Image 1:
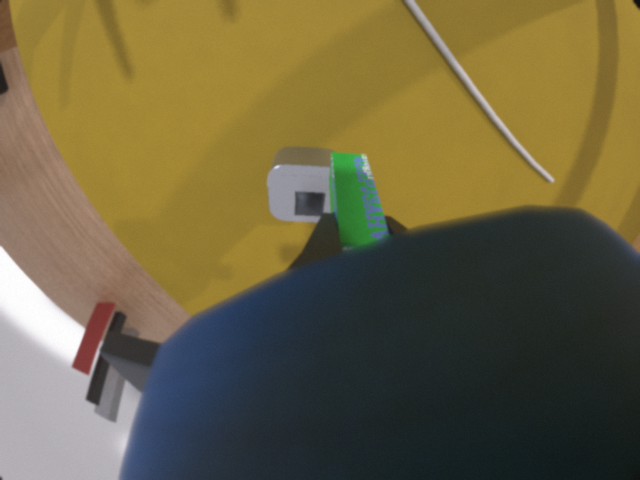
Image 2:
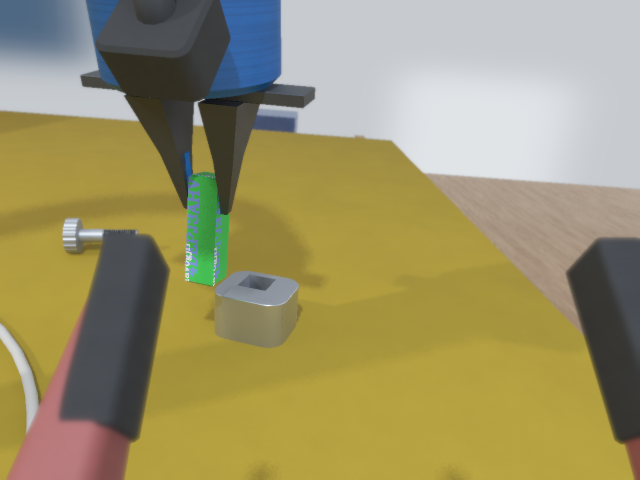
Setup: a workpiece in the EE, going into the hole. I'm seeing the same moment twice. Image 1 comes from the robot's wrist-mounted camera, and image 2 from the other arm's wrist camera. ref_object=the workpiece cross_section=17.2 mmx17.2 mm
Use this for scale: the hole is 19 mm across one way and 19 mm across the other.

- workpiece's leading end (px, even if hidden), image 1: [346, 166]
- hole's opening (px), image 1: [309, 204]
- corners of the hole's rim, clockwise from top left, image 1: [295, 191], [325, 192], [323, 216], [294, 215]
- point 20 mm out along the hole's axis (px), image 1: [309, 224]
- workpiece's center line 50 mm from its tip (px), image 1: [358, 237]
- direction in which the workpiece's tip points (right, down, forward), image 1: [0.00, -0.75, 0.66]
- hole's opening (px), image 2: [257, 282]
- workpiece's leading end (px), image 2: [206, 279]
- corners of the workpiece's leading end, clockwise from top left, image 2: [187, 281], [200, 273], [224, 278], [212, 286]
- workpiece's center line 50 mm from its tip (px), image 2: [209, 194]
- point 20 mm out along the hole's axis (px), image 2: [258, 253]
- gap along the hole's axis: 13 mm
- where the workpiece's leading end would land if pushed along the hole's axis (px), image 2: [206, 299]
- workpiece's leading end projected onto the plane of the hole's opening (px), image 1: [344, 156]

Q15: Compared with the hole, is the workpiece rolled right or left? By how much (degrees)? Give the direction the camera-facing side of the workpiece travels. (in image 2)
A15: right, 1.0°

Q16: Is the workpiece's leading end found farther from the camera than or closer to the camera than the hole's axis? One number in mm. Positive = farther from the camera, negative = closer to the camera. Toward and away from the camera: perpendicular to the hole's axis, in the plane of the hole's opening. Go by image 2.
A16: -24

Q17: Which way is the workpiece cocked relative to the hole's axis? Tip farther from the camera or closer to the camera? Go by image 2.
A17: closer

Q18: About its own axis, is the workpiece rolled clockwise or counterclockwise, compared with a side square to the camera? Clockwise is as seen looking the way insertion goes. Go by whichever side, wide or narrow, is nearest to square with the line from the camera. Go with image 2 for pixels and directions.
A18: clockwise

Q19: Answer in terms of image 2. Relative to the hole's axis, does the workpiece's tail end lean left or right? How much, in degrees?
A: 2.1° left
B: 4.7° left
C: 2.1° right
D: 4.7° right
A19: C

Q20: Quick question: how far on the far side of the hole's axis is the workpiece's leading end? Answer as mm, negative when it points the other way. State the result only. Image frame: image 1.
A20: -32

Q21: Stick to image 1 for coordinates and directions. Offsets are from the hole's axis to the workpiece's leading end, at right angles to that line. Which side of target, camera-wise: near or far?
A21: Near.
